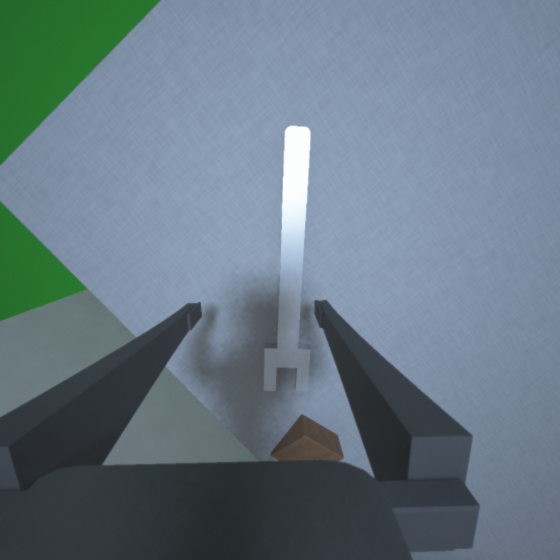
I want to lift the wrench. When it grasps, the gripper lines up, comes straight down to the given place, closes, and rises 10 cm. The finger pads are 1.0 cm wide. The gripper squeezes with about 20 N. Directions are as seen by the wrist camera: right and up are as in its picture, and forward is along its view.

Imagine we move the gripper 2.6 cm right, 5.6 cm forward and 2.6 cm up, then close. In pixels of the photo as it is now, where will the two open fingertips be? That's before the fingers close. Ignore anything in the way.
(250, 272) and (335, 270)

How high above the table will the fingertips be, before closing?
0.4 cm

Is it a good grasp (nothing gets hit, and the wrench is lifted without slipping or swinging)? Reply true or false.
true
